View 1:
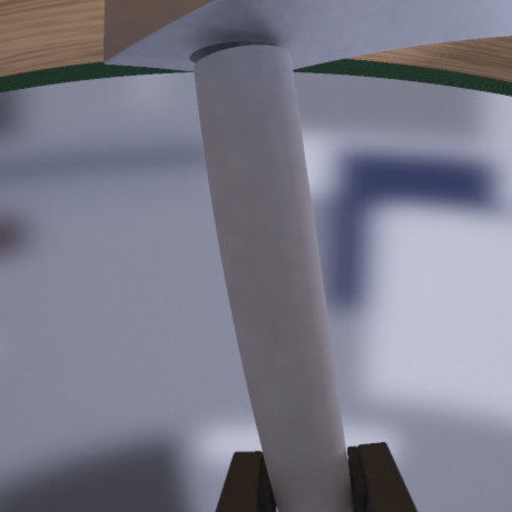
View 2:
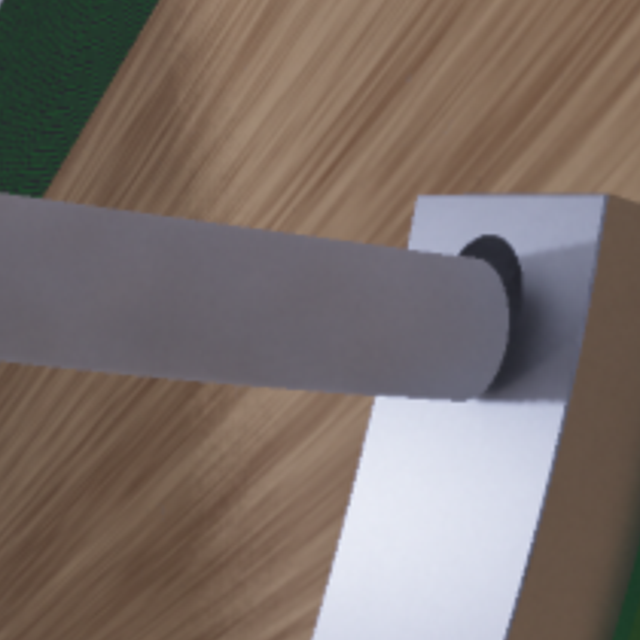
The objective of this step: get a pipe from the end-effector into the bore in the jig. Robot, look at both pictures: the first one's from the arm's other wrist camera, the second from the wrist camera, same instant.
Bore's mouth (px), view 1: (236, 55)
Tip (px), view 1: (242, 62)
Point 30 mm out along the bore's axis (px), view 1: (245, 206)
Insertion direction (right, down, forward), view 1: [-0.05, -0.97, -0.23]
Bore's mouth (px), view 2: (477, 304)
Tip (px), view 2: (466, 330)
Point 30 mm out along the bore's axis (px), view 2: (278, 258)
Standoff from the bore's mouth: 2.5 mm
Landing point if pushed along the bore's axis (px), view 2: (481, 333)
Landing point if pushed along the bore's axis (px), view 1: (241, 49)
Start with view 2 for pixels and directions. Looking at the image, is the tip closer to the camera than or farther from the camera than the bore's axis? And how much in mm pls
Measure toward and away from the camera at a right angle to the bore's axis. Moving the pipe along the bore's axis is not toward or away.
Closer, 2.1 mm
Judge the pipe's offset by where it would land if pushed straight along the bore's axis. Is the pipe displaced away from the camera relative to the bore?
No
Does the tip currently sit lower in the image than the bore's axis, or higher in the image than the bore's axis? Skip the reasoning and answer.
Lower
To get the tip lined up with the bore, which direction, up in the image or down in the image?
Up
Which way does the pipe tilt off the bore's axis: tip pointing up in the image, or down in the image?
Up
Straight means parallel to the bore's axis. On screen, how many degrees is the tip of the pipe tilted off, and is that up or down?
5.0°, up
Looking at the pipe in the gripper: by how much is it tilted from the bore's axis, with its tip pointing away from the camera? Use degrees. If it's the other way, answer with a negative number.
-1.2
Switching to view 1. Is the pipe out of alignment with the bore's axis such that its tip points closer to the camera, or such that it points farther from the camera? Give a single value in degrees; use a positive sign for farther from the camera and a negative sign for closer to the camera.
2.6
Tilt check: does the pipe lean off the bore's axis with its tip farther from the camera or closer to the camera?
Farther
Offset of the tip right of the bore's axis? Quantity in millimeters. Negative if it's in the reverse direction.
1.1
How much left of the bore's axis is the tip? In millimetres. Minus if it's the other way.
-1.1
